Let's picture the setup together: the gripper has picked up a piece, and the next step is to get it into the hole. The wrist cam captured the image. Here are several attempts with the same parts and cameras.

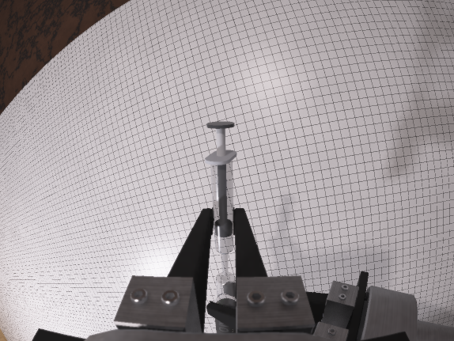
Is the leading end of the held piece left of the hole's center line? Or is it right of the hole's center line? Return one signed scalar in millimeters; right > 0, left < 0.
0
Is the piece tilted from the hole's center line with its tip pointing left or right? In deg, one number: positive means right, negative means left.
0
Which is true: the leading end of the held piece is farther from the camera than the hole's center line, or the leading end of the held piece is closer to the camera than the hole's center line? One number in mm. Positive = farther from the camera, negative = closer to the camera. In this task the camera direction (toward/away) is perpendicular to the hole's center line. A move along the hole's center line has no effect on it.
0
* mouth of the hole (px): (225, 277)

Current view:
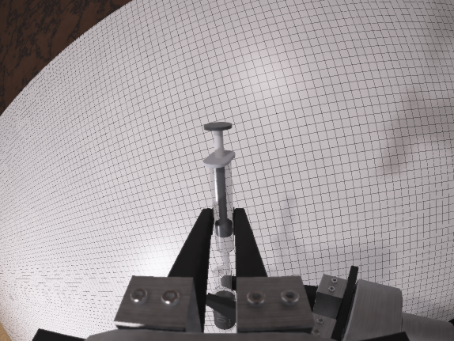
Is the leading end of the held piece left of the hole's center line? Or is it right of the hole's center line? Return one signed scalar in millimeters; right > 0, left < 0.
3
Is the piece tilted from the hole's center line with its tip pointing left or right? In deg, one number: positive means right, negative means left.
1
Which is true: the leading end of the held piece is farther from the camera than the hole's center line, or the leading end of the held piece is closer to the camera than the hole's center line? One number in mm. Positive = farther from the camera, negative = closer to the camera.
-9
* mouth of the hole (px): (222, 270)

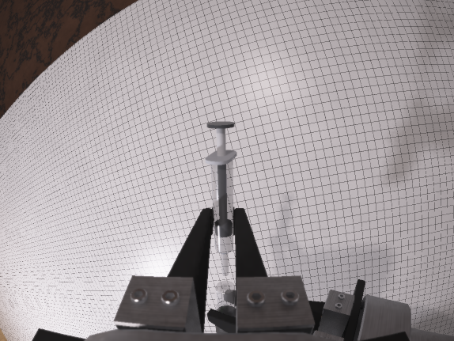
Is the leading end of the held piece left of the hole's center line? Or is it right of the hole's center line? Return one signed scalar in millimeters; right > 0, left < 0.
0
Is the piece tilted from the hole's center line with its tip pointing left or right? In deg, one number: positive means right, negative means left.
0
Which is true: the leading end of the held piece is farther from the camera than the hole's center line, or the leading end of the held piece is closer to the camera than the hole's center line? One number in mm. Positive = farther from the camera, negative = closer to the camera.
0
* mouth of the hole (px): (225, 286)

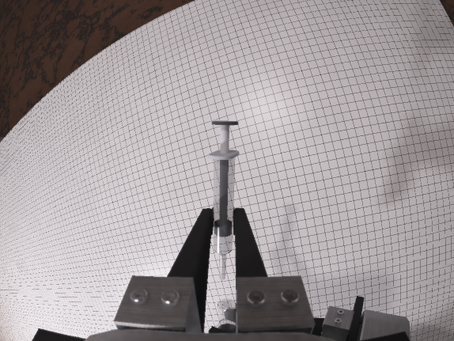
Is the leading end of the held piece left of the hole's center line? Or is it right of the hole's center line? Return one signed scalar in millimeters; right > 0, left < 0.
-2
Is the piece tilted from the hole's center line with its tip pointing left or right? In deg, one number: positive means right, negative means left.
-2
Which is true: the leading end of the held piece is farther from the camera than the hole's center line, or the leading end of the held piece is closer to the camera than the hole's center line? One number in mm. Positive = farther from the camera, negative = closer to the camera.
-1
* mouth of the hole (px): (226, 304)

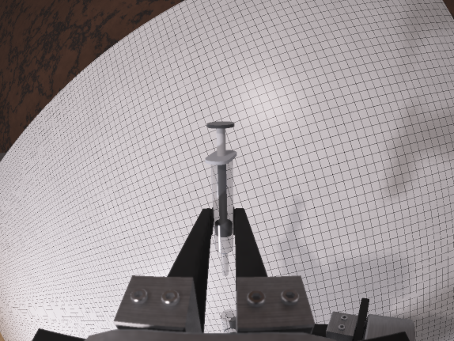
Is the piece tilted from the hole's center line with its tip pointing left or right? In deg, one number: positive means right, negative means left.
-4
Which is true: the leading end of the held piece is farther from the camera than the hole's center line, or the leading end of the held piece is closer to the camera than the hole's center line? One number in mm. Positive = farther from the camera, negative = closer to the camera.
8
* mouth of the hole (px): (229, 315)

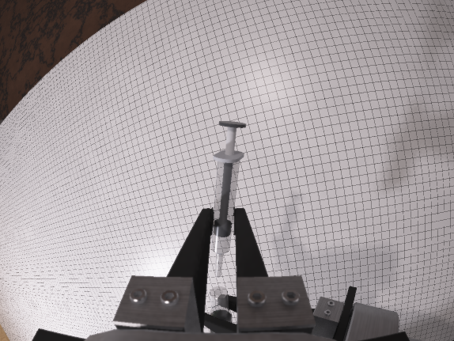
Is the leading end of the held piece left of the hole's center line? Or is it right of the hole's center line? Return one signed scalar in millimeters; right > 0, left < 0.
0
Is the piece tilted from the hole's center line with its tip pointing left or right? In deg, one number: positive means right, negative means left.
-6
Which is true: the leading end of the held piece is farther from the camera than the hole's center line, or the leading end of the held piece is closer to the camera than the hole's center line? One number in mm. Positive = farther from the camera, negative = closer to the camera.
-3
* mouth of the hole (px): (218, 292)

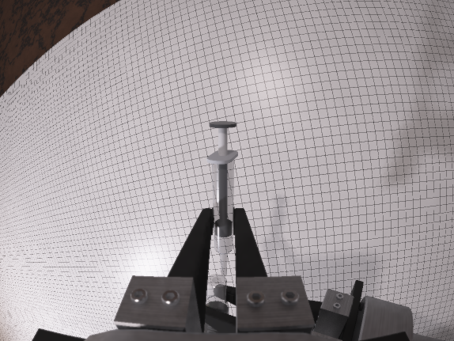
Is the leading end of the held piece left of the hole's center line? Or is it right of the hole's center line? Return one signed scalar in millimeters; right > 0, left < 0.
4
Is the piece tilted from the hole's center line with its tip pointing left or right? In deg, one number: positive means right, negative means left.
2
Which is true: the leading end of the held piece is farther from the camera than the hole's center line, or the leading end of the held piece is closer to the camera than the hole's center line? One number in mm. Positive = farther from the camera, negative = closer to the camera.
5
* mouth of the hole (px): (216, 280)
